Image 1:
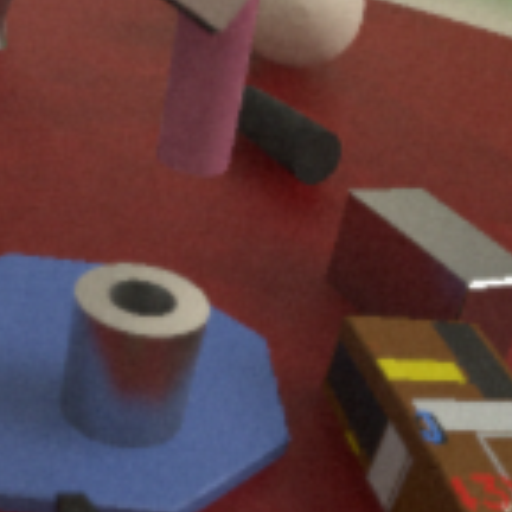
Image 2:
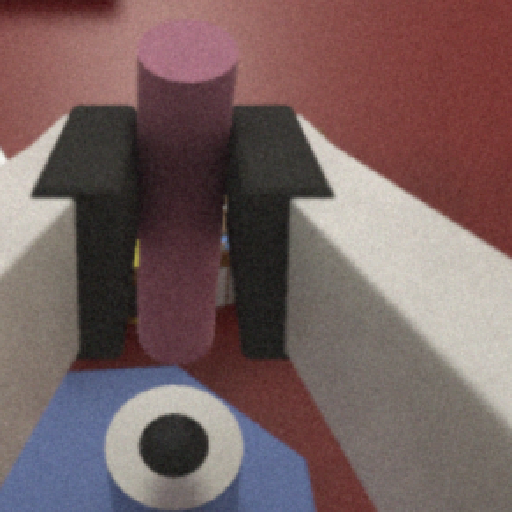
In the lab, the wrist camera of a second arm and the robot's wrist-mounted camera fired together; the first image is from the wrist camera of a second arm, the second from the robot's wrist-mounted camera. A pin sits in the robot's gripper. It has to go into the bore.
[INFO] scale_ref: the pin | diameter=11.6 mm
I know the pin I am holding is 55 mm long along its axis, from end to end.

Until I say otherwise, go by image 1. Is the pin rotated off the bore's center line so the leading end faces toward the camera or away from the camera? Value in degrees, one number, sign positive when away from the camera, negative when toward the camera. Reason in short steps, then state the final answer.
Leading end at [192, 159]
20 mm back along its center line: [212, 41]
If it were straight, that would be at [212, 40]
The difference has a component of 0.9 px toward the camera
At about 1.61 px/mm, that's 0.9 / 1.61 = 0.6 mm
Its upper end leans asin(0.6 / 20) = 2° that way, so its leading end points away from the camera
Final answer: 2
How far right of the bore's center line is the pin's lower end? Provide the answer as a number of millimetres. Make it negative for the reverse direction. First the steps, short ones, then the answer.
Leading end at [192, 159], bore at [142, 297]
Gap along the axis ≈ 27.0 mm
Pushed straight in, it lands at [165, 302]
Its miss has a component of 23.0 px right
Scale that way ≈ 5.78 px/mm
Offset = 23.0 / 5.78 = 4.0 mm
Final answer: 4.0
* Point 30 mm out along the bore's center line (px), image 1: [170, 136]
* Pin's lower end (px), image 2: [175, 333]
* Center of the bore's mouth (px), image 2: [173, 444]
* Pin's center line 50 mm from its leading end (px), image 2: [186, 83]
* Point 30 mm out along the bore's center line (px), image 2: [172, 343]
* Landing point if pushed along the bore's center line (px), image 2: [176, 424]
